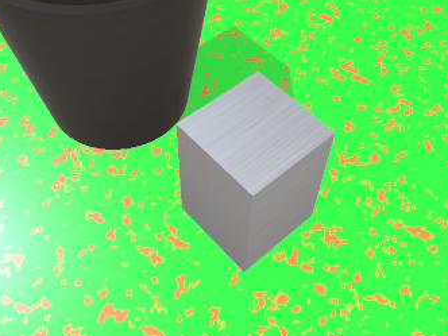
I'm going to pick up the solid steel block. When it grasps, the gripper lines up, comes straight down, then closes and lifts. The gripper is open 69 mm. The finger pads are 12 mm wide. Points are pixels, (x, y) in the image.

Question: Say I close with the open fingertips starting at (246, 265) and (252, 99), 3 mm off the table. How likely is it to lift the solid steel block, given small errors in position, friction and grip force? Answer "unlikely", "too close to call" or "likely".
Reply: too close to call
